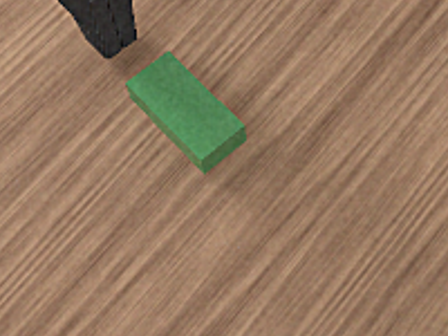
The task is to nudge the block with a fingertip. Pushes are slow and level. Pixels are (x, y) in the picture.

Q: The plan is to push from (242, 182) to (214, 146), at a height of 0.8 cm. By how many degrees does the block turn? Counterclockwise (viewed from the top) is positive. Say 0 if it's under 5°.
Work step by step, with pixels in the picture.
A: In the picture, it goes mostly up.
The center of mass is at (186, 111).
The push's line passes through the center of mass.
Pushing up, through the center of mass, slides it with almost no turn.
Answer: 0
